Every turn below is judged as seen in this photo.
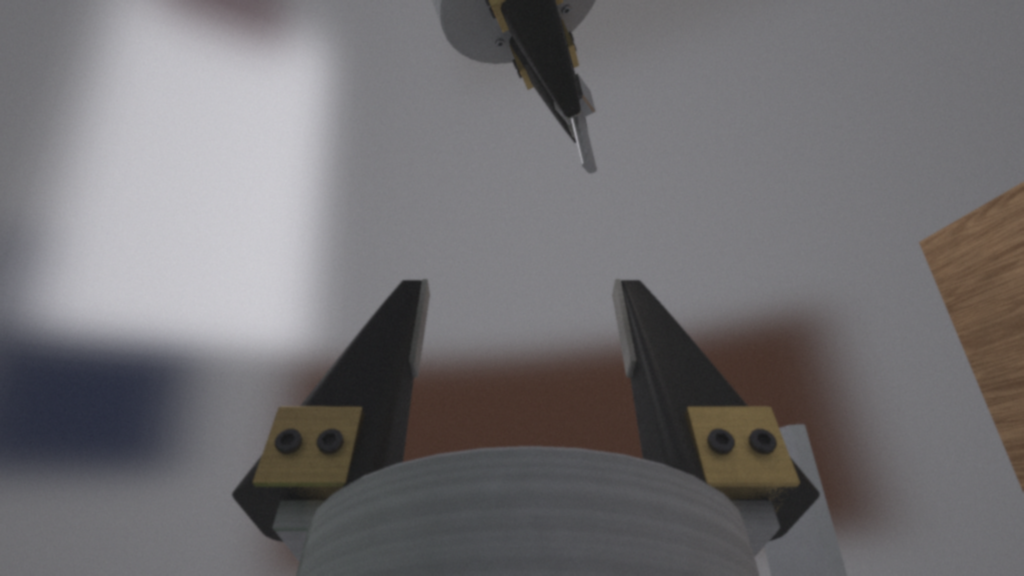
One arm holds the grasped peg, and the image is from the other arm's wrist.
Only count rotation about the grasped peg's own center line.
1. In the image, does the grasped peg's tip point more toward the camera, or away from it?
toward

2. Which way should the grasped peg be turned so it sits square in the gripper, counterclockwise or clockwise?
clockwise

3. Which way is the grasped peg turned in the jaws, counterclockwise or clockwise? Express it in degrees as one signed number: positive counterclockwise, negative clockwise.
15
